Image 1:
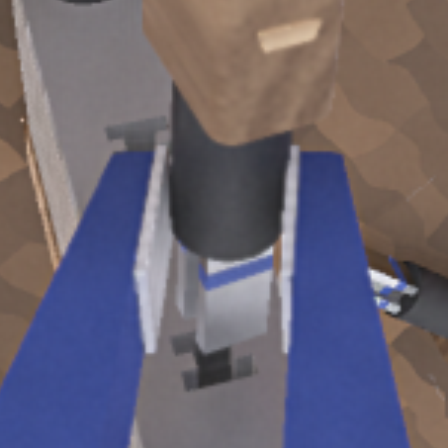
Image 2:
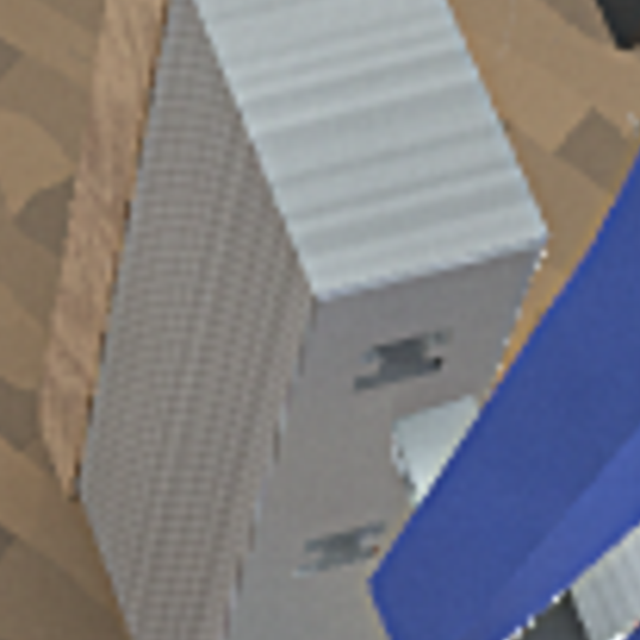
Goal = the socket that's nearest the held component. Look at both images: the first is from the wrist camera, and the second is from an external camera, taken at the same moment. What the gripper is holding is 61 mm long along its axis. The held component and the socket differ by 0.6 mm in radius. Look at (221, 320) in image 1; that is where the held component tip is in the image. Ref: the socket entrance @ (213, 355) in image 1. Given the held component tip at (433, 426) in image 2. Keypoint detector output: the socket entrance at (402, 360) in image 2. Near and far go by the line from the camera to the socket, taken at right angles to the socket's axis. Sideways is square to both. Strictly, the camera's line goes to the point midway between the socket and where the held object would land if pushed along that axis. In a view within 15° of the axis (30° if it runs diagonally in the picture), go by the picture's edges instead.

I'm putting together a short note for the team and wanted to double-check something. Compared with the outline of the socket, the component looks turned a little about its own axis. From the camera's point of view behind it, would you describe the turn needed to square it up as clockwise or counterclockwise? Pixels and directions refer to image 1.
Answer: Clockwise
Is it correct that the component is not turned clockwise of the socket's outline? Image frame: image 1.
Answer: Yes
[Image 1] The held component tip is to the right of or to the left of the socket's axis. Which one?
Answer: Right
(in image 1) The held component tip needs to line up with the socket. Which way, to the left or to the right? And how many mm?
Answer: Left, 1.1 mm
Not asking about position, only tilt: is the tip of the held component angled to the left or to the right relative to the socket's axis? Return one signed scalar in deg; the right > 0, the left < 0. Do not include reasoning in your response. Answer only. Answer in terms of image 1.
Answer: -4
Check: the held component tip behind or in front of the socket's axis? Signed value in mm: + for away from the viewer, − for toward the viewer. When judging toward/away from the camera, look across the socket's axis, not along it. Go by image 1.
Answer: -2.4
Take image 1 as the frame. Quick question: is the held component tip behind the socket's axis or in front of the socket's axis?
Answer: In front
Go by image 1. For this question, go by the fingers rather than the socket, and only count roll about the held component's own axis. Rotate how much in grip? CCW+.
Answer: -28°
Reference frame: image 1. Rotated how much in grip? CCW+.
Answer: +28°
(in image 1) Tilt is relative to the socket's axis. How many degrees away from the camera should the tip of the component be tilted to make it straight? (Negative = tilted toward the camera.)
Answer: -3°
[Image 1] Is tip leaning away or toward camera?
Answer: away
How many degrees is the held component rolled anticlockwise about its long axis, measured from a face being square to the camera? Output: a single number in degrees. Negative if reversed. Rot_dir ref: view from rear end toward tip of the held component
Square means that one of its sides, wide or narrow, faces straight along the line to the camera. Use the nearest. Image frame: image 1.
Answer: 27
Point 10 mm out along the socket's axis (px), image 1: (211, 301)
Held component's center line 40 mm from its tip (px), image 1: (234, 79)
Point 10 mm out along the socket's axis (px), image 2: (438, 446)
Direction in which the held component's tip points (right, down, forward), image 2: [-0.20, -0.82, 0.54]
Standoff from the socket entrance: 9.0 mm
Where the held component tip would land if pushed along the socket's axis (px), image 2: (401, 350)
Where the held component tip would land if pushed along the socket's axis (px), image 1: (223, 368)
